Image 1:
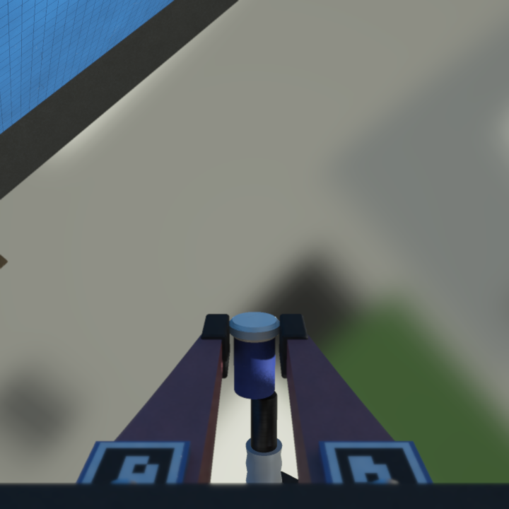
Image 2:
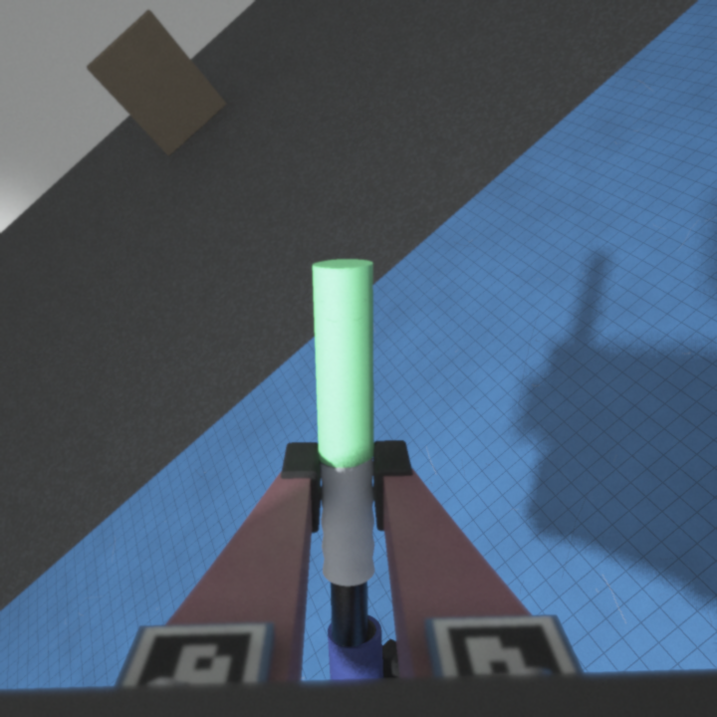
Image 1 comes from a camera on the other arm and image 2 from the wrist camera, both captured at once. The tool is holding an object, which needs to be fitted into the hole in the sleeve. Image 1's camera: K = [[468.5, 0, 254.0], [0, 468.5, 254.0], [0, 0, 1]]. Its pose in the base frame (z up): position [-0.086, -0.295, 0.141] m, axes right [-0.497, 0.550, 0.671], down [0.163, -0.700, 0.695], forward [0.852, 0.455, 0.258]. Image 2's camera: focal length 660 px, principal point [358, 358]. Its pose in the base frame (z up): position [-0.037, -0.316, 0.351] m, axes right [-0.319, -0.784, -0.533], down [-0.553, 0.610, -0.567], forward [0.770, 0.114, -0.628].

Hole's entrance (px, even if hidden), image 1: [254, 388]
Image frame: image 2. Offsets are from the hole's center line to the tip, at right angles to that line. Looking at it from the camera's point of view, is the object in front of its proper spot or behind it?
front
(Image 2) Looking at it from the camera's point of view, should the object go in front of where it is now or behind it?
behind
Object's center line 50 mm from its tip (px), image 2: [346, 444]
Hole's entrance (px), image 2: [354, 630]
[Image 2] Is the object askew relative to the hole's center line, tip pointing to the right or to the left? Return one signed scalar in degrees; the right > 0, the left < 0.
-1
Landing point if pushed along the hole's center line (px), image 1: [263, 390]
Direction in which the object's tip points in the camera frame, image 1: [0.00, -0.98, -0.18]
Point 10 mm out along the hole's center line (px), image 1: [254, 416]
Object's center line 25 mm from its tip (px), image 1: [263, 463]
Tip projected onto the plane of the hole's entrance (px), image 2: [350, 638]
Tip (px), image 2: [349, 634]
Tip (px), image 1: [263, 393]
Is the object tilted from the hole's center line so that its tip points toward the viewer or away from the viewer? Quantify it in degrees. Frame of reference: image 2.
Away, 2°
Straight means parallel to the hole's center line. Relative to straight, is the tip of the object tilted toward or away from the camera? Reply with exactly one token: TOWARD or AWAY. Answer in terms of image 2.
AWAY
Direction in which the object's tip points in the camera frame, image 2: [0.01, 0.96, 0.29]
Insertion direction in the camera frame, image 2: [0.04, 0.96, 0.27]
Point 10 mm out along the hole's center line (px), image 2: [352, 594]
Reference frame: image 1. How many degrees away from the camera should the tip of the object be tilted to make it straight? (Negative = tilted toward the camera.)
-2°
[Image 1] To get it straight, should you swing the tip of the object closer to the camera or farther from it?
closer
